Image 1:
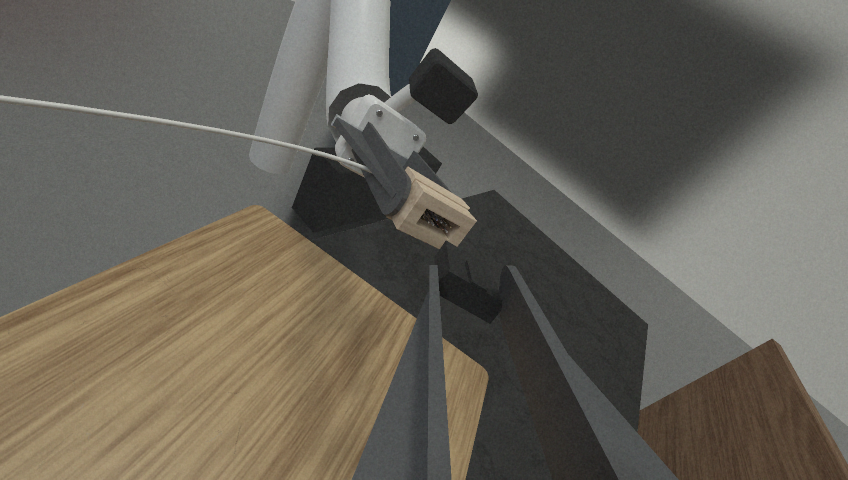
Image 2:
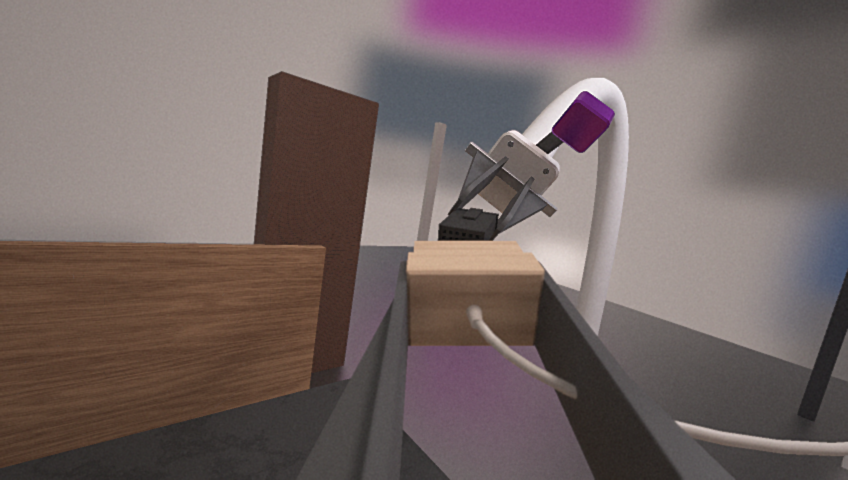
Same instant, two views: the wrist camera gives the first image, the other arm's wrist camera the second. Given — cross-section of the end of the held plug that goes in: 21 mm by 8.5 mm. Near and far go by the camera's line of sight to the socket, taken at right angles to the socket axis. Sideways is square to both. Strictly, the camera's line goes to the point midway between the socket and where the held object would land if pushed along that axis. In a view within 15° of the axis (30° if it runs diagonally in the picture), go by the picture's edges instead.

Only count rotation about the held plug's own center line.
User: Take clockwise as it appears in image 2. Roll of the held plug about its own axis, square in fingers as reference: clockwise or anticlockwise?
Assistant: anticlockwise
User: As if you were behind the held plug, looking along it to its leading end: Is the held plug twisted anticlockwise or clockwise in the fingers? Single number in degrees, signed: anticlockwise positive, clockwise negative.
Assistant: -32
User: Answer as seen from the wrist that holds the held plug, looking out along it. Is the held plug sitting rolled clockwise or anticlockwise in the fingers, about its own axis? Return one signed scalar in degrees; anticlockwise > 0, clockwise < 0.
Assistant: -32
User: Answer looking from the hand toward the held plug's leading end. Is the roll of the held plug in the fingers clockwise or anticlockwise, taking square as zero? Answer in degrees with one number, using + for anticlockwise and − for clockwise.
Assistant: -32
